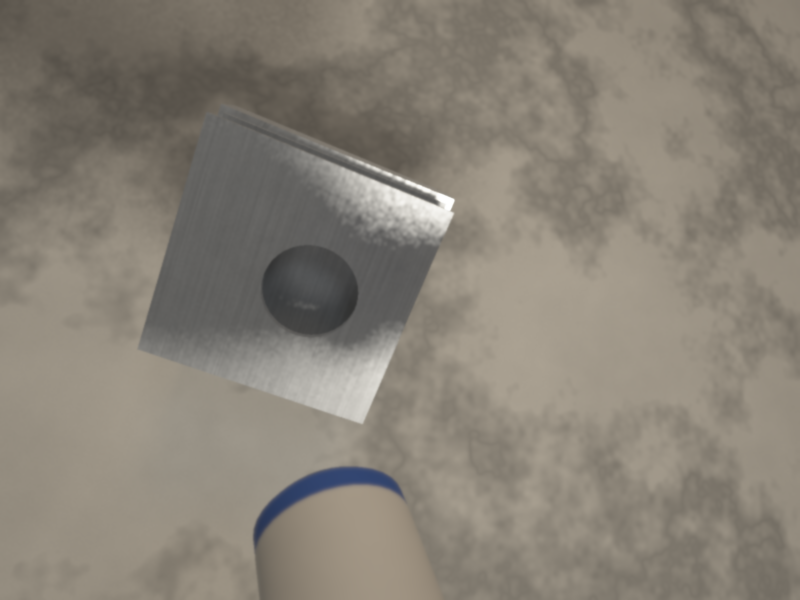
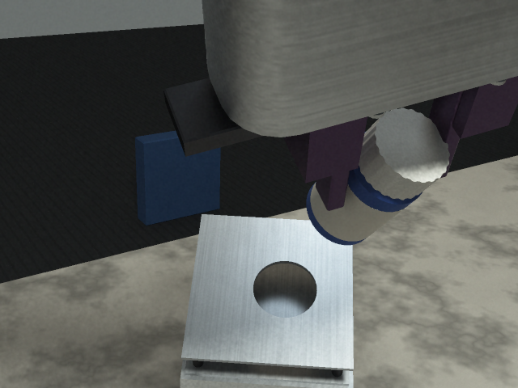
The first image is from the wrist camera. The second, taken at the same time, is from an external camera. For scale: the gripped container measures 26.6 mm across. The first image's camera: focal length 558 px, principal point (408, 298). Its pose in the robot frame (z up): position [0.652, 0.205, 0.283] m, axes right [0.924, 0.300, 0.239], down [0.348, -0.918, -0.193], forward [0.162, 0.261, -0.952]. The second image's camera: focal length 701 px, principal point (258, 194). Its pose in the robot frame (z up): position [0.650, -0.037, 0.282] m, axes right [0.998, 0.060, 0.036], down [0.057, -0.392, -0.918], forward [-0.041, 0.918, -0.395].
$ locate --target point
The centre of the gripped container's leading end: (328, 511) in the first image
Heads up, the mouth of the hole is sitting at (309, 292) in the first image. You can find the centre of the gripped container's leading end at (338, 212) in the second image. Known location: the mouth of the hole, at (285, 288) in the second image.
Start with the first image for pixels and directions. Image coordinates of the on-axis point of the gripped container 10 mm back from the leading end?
(341, 561)
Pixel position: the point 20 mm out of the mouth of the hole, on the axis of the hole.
(301, 314)
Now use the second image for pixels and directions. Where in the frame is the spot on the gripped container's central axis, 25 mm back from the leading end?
(371, 182)
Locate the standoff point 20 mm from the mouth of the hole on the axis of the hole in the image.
(286, 266)
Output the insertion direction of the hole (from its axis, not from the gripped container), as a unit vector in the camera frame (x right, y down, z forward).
[0.00, 0.59, 0.81]
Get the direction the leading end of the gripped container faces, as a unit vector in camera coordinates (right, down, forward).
[-0.34, 0.42, 0.84]
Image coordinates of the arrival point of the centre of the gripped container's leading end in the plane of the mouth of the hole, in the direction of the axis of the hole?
(321, 312)
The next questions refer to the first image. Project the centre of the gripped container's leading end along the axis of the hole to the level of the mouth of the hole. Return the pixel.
(350, 342)
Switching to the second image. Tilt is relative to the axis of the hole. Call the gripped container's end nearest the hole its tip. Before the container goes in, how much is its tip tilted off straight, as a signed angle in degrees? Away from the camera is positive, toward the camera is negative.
+6.7°
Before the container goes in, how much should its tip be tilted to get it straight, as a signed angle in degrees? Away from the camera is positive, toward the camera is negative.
-6.7°
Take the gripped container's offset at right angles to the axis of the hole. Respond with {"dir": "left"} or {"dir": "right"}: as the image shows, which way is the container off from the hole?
{"dir": "right"}
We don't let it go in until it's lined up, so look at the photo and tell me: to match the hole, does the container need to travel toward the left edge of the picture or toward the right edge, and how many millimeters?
Toward the left edge, 17.8 mm
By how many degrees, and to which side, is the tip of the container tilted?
20.9° to the left
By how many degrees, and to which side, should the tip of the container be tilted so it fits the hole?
20.9° to the right
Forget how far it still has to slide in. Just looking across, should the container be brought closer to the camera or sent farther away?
farther away
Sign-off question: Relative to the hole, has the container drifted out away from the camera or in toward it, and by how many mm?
In toward the camera, 9.8 mm
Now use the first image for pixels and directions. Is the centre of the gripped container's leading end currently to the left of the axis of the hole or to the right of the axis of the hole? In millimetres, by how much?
15.6 mm right
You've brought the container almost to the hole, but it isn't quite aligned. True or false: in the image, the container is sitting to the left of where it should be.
False
